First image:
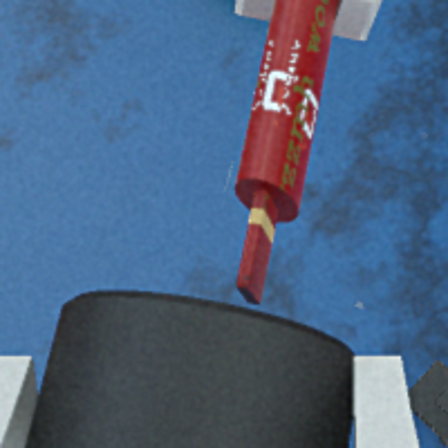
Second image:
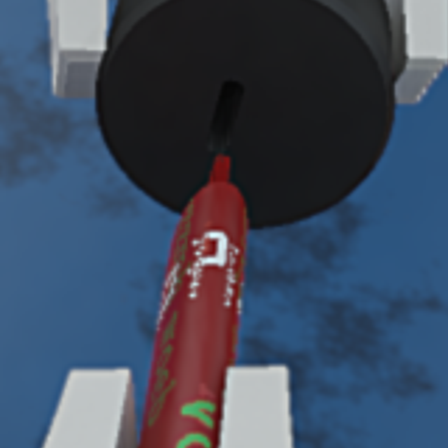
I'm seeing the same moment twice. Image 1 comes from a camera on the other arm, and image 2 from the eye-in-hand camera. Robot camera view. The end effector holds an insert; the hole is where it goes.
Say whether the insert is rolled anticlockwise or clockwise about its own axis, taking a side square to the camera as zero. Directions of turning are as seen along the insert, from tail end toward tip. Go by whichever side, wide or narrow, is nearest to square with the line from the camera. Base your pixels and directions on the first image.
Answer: clockwise

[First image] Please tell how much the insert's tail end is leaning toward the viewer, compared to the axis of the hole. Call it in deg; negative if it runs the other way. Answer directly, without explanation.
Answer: 0.0

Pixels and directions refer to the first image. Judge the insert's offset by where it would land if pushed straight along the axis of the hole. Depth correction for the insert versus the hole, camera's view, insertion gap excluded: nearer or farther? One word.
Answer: nearer

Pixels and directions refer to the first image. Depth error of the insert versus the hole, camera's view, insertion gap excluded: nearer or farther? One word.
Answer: farther

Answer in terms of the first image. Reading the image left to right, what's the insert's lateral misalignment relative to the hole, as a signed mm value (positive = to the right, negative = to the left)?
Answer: +0.7 mm

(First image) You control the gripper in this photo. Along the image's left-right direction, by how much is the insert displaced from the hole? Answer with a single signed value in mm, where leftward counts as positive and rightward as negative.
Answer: -0.7 mm

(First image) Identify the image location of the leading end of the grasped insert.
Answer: (248, 296)

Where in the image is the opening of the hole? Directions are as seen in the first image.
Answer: (233, 336)

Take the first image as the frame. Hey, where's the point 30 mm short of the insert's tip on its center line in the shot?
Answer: (296, 54)

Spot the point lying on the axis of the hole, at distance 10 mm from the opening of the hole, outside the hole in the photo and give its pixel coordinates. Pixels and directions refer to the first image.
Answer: (251, 245)

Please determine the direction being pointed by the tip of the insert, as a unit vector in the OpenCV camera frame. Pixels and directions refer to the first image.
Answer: [-0.17, 0.88, -0.44]

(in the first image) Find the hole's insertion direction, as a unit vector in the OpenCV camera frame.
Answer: [-0.17, 0.88, -0.44]

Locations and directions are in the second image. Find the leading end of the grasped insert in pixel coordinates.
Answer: (215, 186)

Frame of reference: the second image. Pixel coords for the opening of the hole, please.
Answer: (225, 116)

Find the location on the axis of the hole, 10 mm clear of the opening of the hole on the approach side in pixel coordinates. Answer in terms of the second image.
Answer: (218, 168)

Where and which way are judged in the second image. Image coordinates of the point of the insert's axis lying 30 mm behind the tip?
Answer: (191, 378)

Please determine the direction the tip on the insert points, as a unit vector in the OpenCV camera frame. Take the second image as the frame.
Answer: [-0.01, -0.42, 0.91]

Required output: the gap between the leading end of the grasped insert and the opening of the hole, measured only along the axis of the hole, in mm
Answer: 5.6 mm

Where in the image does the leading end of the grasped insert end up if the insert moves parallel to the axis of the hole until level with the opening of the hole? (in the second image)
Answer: (219, 157)

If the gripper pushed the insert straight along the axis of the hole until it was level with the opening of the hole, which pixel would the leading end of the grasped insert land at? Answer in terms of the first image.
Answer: (238, 346)

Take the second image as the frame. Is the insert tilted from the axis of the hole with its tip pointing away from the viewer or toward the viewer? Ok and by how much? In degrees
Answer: 0.0°
